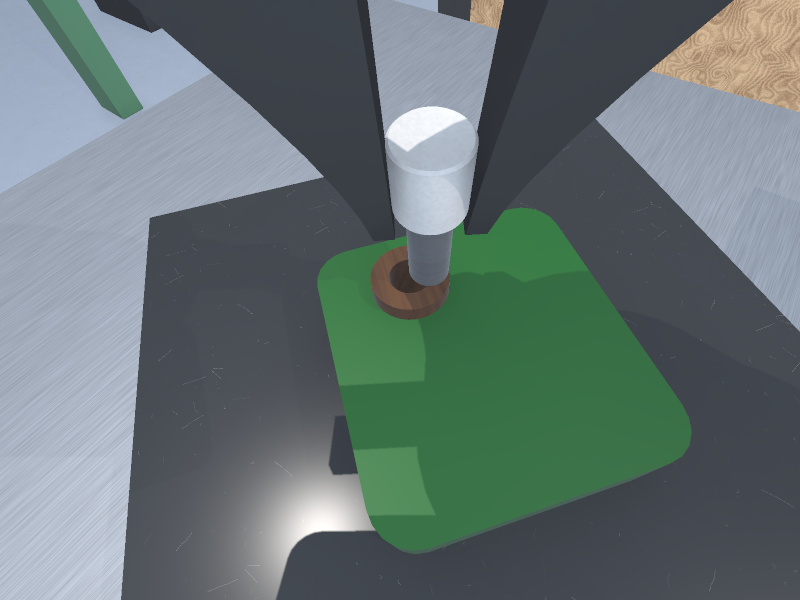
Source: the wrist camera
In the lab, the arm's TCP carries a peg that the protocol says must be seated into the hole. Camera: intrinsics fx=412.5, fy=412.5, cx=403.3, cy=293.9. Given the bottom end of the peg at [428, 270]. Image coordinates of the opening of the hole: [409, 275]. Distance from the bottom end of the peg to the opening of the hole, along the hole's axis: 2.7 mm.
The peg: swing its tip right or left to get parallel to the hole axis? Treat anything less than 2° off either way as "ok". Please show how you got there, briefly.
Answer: Tip at [428, 270]
30 mm back along its center line: [430, 187]
If it were straight, that would be at [428, 170]
The difference has a component of 0.7 px right
At about 5.61 px/mm, that's 0.7 / 5.61 = 0.1 mm
Its top leans asin(0.1 / 30) = 0° that way
So: ok
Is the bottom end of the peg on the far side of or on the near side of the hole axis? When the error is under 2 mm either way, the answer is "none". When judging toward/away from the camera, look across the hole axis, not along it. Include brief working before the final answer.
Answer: Tip at [428, 270], hole at [409, 275]
Gap along the axis ≈ 2.7 mm
Pushed straight in, it lands at [428, 276]
Its miss has a component of 1.7 px to the near side
Scale that way ≈ 3.26 px/mm
Offset = 1.7 / 3.26 = 0.5 mm
So: none
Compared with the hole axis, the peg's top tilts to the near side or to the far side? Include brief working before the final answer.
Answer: Tip at [428, 270]
30 mm back along its center line: [430, 187]
If it were straight, that would be at [428, 170]
The difference has a component of 15.6 px to the near side
At about 3.79 px/mm, that's 15.6 / 3.79 = 4.1 mm
Its top leans asin(4.1 / 30) = 8° that way, so its tip points to the far side
So: Near side
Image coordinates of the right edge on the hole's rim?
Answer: [430, 275]
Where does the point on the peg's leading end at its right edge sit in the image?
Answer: [444, 269]
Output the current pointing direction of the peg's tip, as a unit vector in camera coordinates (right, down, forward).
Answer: [0.04, 0.44, 0.90]
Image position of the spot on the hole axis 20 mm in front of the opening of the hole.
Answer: [406, 218]
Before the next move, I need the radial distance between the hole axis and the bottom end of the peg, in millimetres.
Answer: 4.7
